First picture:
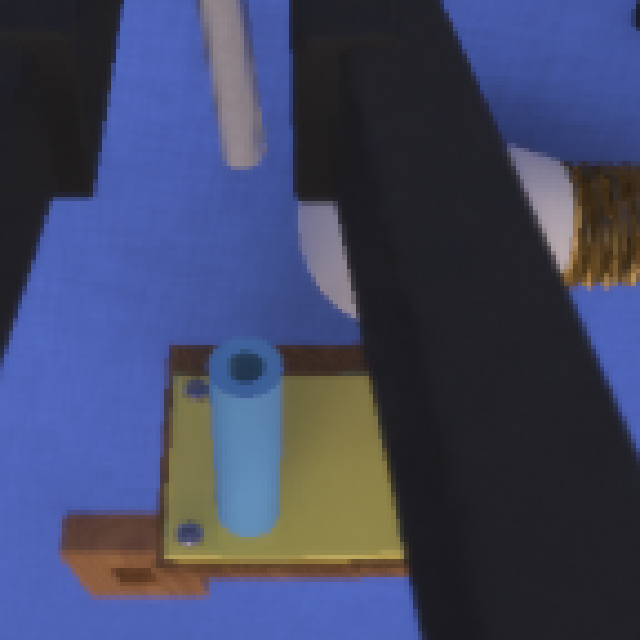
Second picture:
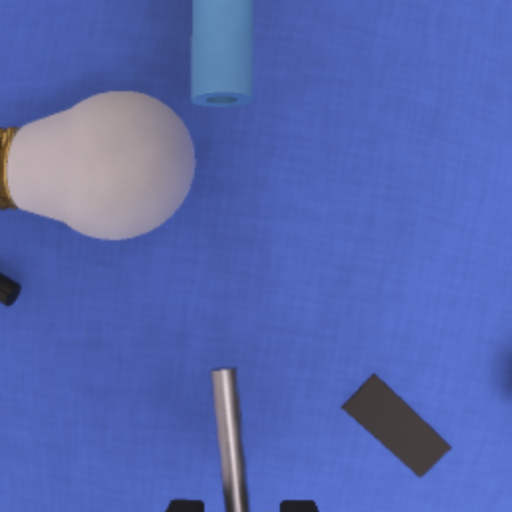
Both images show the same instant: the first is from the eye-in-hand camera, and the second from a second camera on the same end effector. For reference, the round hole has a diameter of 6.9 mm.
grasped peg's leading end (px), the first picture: (242,149)
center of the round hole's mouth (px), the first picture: (245,366)
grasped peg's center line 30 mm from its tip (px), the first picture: (220,1)
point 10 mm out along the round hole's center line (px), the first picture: (244,336)
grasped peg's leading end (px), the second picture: (223,368)
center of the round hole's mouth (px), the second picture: (222,99)
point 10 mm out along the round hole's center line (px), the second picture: (222,141)
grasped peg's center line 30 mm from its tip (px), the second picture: (235,489)
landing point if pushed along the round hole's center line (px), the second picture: (219,95)
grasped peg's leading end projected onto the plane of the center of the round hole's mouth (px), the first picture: (246,384)

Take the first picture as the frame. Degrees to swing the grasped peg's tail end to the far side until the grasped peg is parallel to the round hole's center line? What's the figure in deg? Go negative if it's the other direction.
6

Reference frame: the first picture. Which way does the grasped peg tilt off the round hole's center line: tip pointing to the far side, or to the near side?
far side

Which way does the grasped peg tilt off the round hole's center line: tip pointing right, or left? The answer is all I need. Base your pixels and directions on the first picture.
right

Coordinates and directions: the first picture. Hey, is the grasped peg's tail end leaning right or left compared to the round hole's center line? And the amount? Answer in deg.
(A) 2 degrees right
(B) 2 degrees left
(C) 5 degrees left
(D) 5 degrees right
C

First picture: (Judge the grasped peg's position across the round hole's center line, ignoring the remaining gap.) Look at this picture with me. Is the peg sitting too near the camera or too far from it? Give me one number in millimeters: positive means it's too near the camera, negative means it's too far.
+3.8 mm

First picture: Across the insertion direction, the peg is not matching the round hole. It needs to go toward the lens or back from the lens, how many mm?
Back from the lens, 3.8 mm.
